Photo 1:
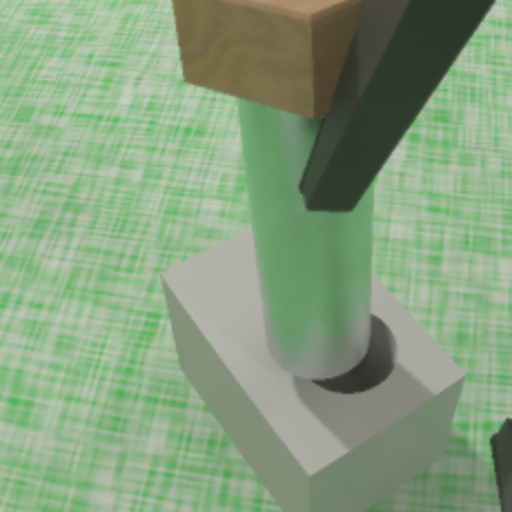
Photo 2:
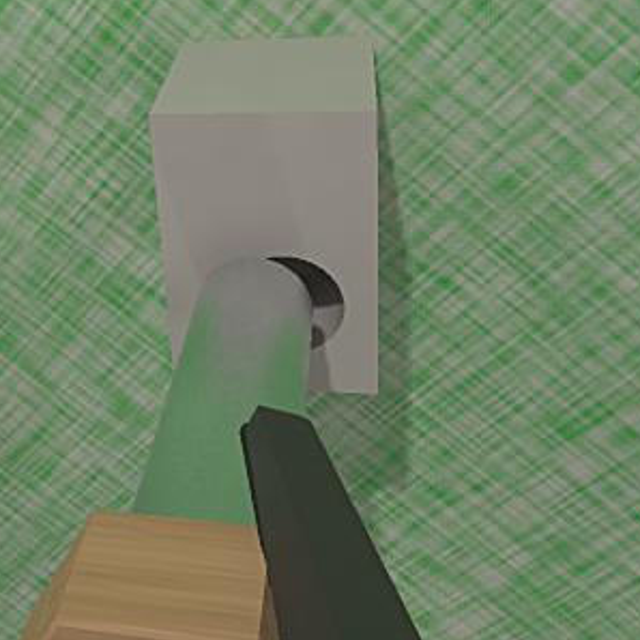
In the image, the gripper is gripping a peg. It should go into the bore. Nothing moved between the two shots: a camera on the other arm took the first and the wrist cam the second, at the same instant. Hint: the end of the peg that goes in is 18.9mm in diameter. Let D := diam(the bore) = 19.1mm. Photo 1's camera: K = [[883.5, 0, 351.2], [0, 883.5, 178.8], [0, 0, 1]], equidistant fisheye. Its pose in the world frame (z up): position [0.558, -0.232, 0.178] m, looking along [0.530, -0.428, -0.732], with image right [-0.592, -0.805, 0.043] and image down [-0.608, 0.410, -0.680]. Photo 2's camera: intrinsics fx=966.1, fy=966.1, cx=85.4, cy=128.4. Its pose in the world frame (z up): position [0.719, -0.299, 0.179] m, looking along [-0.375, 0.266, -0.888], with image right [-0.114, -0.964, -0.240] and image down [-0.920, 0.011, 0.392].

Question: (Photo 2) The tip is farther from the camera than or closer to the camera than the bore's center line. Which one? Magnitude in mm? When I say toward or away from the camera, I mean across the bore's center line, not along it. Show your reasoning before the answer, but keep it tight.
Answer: Photo 2: tip at x=255, y=302, bore at x=286, y=305
Photo 1: tip at x=318, y=342, bore at x=346, y=349
Let g be the gap along the axis, d the offset away from photo 2's camera, and s the offset to the right in photo 2
s ≈ -5.1 mm
In photo 2 it looks 0.2 mm out along the axis: 0.55 g + 0.83 d + 0.02 s = 0.2
In photo 1 it looks 1.0 mm out along the axis: 0.53 g - 0.73 d + 0.44 s = 1.0
Solving: g = 3.5 mm, d = -1.9 mm
Answer: Closer, 1.9 mm

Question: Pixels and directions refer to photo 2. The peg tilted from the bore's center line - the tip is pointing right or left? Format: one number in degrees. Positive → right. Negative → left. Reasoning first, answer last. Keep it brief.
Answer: Tip at x=255, y=302
50 mm back along its center line: x=214, y=512
If it were straight, that would be at x=220, y=532
The difference has a component of 7.8 px left
At about 8.53 px/mm, that's 7.8 / 8.53 = 0.9 mm
Its tail end leans asin(0.9 / 50) = 1° that way, so its tip points right
Answer: 1

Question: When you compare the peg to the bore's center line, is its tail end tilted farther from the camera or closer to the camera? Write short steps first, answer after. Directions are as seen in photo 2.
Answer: If it were straight, the peg would be seen about 34° from end-on
It's seen about 30° from end-on
Its tail end leans 34 - 30 = 4° closer to the camera, so its tip points farther from the camera
Answer: Closer
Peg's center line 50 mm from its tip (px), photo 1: x=308, y=138
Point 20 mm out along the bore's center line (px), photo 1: x=351, y=286
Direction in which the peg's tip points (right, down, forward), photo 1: [0.00, 0.71, 0.70]
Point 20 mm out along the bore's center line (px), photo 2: x=278, y=379
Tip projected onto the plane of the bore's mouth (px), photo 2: x=257, y=291
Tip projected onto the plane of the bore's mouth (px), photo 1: x=318, y=351
